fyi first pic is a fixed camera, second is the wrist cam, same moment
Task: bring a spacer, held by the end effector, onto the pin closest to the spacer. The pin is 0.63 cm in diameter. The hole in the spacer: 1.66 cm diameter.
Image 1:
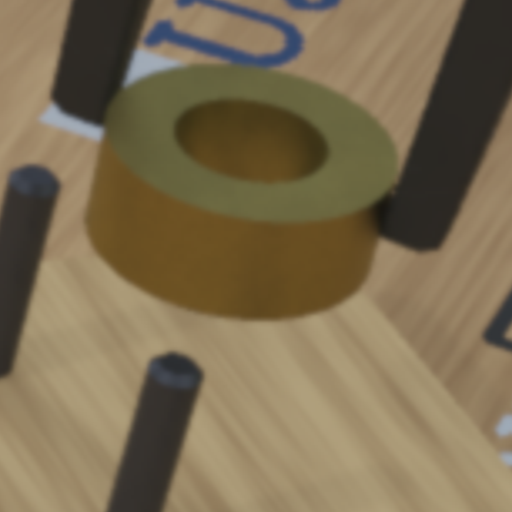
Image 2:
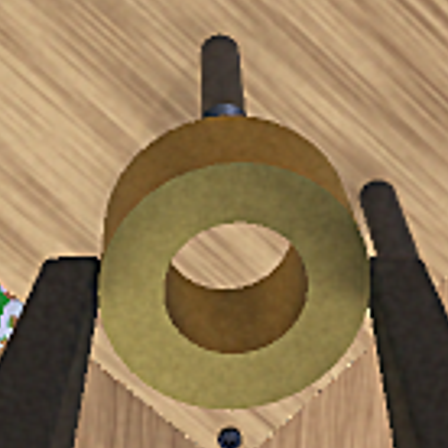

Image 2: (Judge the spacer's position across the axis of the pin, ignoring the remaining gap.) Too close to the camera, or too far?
Too far.

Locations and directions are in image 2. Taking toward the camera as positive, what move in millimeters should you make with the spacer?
8 mm

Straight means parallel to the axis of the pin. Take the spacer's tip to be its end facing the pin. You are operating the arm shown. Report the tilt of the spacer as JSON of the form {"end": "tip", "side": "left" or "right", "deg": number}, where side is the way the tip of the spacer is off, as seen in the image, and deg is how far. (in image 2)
{"end": "tip", "side": "left", "deg": 3}
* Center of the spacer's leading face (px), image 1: [227, 239]
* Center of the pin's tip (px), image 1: [178, 363]
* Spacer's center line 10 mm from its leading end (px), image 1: [245, 162]
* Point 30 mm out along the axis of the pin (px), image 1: [247, 132]
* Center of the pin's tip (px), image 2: [224, 128]
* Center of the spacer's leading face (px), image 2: [227, 229]
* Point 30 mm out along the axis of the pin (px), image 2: [231, 254]
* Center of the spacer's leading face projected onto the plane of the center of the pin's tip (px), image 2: [225, 183]
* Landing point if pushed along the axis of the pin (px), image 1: [200, 327]
